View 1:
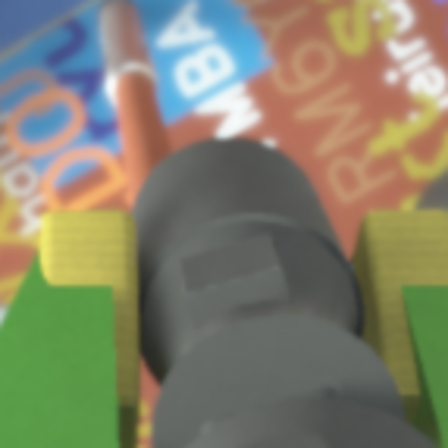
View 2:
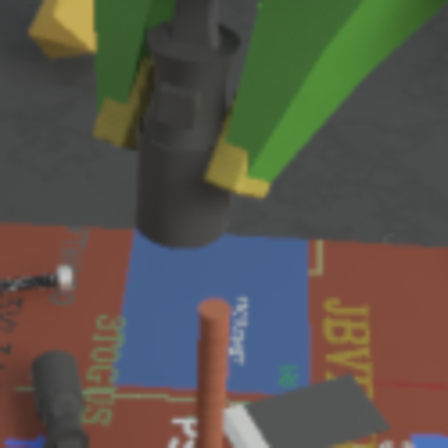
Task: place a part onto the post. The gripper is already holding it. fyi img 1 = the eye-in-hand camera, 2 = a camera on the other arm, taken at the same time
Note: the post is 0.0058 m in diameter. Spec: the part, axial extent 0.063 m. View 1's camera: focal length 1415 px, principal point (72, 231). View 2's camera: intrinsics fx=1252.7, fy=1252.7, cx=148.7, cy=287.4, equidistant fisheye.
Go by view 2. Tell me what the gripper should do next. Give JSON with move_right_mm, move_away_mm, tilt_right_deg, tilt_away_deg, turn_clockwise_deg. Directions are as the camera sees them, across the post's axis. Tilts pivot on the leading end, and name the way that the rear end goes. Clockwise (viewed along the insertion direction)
{"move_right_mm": 6.6, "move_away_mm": 3.5, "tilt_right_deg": -2, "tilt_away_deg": -2, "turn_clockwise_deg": 0}
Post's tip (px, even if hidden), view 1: (163, 226)
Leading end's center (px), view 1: (225, 228)
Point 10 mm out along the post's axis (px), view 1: (170, 257)
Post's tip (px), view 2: (214, 308)
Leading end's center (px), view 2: (180, 223)
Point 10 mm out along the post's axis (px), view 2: (216, 266)
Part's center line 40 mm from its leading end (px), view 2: (194, 13)
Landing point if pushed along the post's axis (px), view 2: (178, 319)
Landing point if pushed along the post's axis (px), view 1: (202, 161)

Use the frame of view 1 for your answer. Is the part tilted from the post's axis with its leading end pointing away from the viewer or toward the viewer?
Toward

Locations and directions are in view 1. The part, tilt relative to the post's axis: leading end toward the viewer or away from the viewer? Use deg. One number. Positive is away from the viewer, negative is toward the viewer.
-2
